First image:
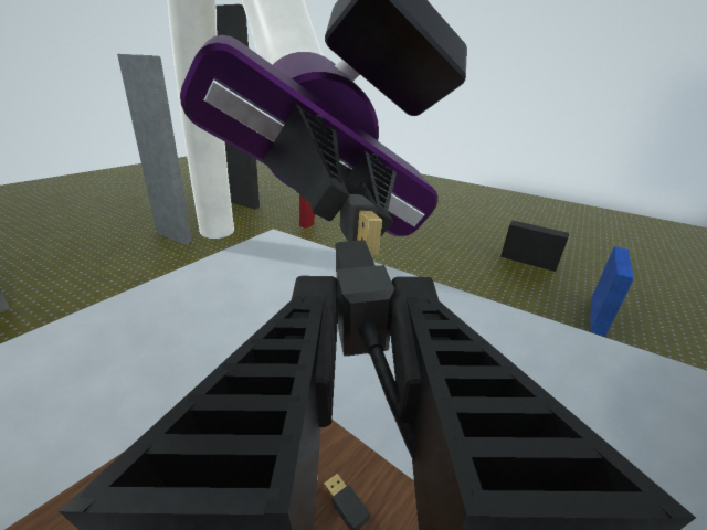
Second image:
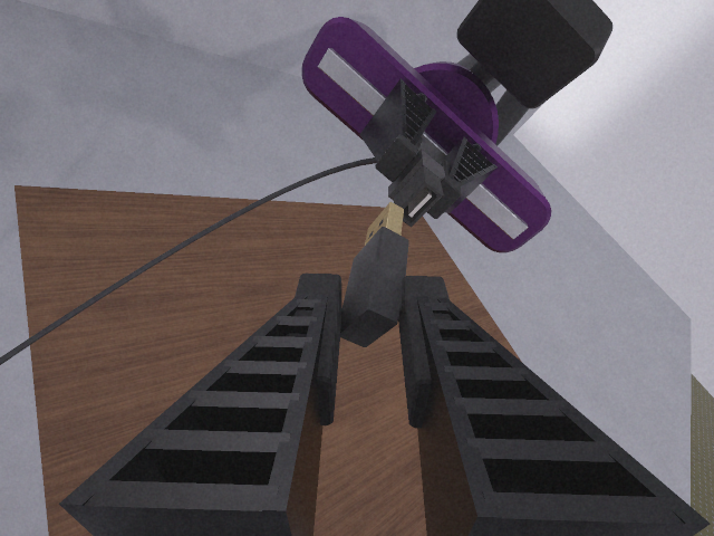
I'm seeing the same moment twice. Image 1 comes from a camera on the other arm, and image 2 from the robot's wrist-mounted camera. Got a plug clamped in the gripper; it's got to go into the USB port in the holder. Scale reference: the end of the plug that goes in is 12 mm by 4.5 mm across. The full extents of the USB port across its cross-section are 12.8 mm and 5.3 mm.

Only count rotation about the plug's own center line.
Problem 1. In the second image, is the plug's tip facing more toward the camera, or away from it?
away
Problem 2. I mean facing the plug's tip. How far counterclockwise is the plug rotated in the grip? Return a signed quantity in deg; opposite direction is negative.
28
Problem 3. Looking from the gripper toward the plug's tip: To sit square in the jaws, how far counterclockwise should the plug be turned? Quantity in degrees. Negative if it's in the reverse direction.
28
